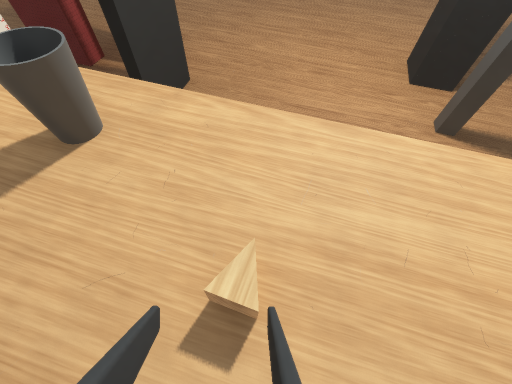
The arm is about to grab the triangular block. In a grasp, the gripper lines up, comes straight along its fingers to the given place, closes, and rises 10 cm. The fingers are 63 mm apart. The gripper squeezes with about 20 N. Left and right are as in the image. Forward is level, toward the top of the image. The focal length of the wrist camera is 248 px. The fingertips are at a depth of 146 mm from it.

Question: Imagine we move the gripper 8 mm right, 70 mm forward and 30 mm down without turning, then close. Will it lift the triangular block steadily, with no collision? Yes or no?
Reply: No

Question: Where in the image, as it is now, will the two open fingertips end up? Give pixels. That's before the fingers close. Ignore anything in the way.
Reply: (198, 230) and (272, 231)

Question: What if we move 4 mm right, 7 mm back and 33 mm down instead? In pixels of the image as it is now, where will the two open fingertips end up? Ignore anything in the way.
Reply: (178, 336) and (270, 336)

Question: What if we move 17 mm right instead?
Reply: (189, 317) and (296, 318)

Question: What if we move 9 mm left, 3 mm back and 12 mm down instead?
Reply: (149, 325) and (251, 326)

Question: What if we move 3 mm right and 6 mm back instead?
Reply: (162, 328) and (272, 328)

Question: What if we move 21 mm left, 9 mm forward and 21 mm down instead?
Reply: (139, 306) and (233, 307)

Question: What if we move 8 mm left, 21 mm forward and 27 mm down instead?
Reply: (165, 290) and (252, 291)

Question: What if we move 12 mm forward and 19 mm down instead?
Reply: (172, 302) and (264, 302)
